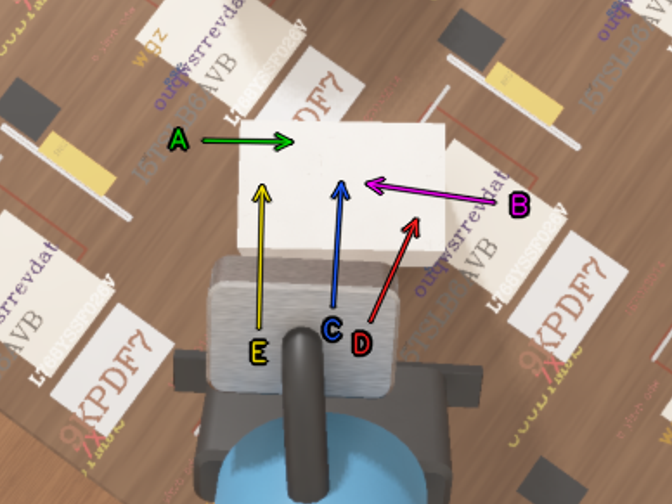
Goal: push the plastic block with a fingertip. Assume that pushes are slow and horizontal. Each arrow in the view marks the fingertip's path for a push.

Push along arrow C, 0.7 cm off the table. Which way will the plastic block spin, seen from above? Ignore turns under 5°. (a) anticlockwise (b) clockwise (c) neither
c
